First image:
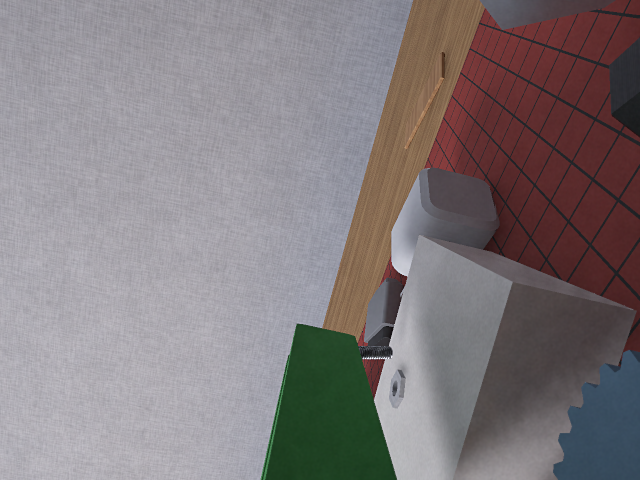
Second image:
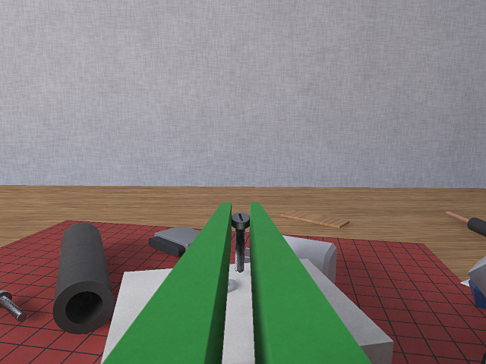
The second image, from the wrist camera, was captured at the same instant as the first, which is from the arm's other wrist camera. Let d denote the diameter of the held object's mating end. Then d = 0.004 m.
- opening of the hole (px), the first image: (394, 388)
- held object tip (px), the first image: (390, 352)
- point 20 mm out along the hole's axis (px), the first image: (329, 374)
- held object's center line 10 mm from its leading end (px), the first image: (361, 352)
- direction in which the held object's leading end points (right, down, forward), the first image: [0.91, 0.10, 0.40]
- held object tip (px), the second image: (239, 269)
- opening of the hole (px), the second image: (224, 283)
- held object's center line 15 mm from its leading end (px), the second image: (240, 242)
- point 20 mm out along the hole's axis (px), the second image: (225, 235)
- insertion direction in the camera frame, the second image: [-0.02, 0.99, 0.17]
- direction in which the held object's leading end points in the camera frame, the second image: [-0.02, 0.87, 0.49]
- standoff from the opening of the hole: 1.9 mm
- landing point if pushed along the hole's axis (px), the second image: (239, 274)
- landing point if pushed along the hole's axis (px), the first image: (395, 353)

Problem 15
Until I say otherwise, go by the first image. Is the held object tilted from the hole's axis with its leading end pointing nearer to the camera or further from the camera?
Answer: further

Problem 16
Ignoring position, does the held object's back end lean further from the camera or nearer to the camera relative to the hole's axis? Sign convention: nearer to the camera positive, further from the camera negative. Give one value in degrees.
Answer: 16.8

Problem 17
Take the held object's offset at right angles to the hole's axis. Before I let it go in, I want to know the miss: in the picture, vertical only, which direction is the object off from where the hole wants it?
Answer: Up

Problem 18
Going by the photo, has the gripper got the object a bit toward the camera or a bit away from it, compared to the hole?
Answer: A bit away from the camera, 4.5 mm.

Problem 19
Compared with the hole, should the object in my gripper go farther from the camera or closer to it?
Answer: It should go closer to the camera.
